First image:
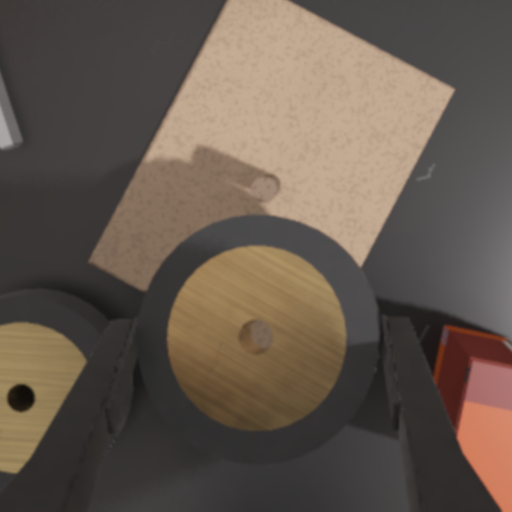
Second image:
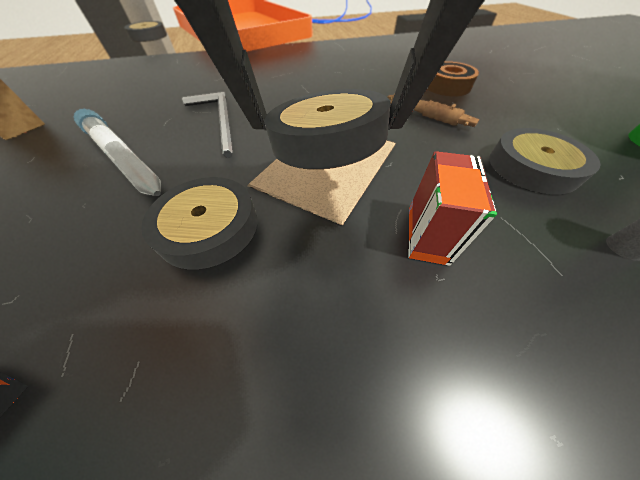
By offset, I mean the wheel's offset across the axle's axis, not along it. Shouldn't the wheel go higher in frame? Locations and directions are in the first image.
Yes
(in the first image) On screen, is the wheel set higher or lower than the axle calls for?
lower
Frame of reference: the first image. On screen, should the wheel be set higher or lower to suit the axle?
higher
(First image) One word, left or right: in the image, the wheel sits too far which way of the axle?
right
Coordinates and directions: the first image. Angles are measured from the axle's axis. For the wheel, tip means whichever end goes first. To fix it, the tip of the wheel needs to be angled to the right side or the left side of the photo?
It needs to be angled to the left side.
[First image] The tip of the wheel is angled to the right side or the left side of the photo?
It is angled to the right side.
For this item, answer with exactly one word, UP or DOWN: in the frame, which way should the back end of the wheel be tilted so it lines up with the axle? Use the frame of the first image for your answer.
DOWN
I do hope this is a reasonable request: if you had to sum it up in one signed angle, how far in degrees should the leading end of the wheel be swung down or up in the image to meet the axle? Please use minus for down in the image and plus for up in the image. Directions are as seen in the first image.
+7°
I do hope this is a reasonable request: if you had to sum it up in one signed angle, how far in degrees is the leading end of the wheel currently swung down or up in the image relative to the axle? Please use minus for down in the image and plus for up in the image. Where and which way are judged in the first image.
-7°
